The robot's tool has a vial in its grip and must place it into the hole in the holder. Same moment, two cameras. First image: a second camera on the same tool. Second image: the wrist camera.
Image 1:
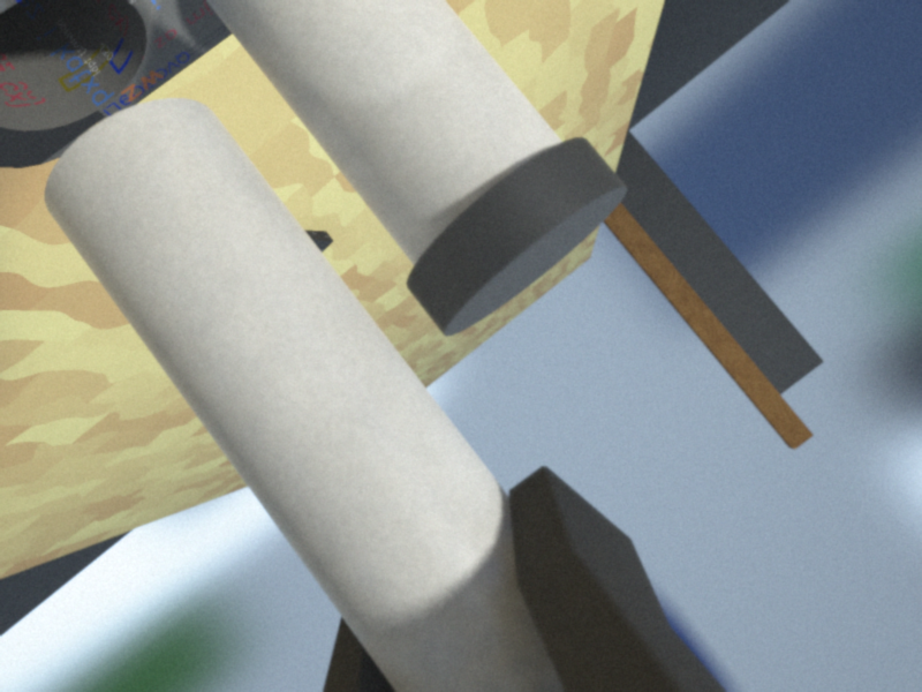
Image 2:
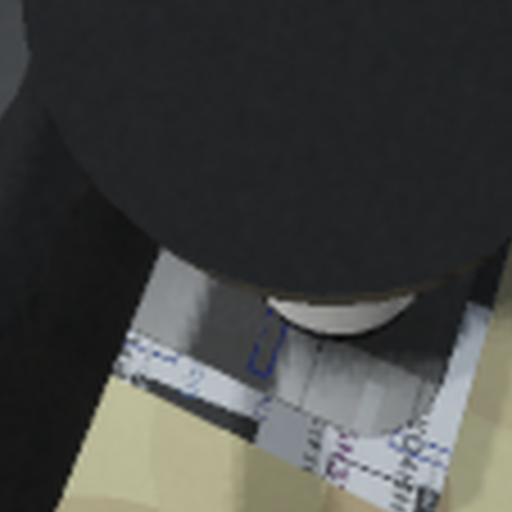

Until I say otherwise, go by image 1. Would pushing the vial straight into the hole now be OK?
Yes. It's lined up and straight, so push it straight in.
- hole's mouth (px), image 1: [60, 63]
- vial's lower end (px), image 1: [133, 161]
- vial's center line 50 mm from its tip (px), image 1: [340, 438]
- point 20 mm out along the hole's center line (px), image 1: [138, 167]
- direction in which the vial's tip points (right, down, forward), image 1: [-0.61, -0.78, 0.11]
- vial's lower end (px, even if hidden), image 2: [337, 215]
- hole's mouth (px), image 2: [338, 231]
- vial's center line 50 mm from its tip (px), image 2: [335, 154]
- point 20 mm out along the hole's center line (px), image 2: [337, 214]
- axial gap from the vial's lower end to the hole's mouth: 18.8 mm
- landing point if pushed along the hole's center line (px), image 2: [338, 231]
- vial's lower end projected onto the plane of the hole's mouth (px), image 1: [60, 63]
